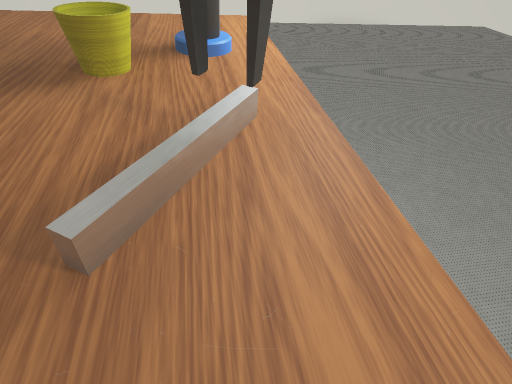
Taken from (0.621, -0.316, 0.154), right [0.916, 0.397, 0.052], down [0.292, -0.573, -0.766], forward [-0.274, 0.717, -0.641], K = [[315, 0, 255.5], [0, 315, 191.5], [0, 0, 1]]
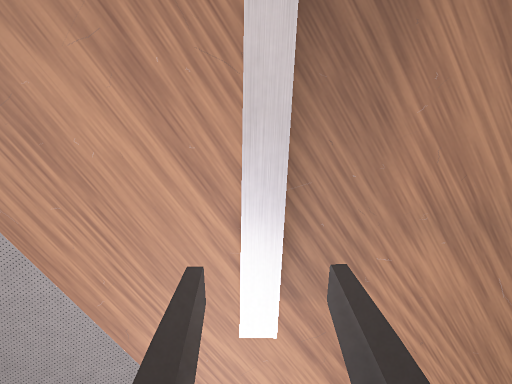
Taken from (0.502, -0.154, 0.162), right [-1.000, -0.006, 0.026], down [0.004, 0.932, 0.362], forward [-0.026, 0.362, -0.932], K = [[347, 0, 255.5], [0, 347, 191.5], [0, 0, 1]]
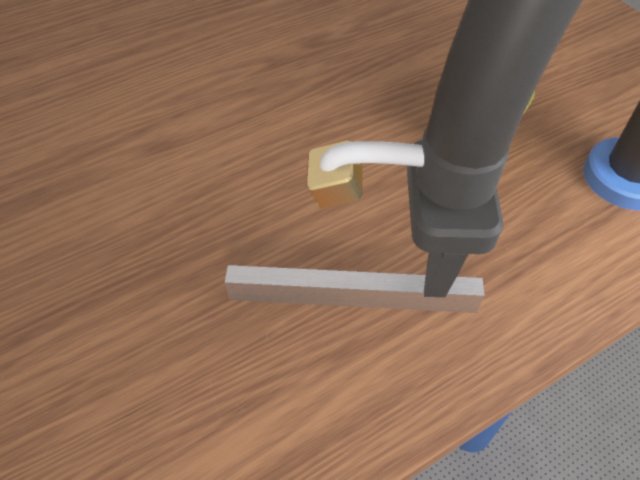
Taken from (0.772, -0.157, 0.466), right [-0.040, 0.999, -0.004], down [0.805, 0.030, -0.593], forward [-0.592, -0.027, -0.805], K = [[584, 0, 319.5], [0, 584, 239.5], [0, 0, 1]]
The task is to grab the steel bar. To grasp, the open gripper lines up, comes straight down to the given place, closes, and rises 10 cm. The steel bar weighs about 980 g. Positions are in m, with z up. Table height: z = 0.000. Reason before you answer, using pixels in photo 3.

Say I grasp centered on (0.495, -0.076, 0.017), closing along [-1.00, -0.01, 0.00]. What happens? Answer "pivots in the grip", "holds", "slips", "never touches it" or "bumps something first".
Open fingertips: (427, 313) and (423, 269)
Their height above the table: 0.017 m
Way in: clear.
The fingers overlap it by 0.014 m from their tips.
Width at the pads: 0.018 m
Once gripped, the pads press on it head-on.
Weight: about 980 g
Center of mass: (353, 289), 0.065 m horizontally from the middle of where it's gripped
That's more twist than the pads can resist.
Answer: pivots in the grip
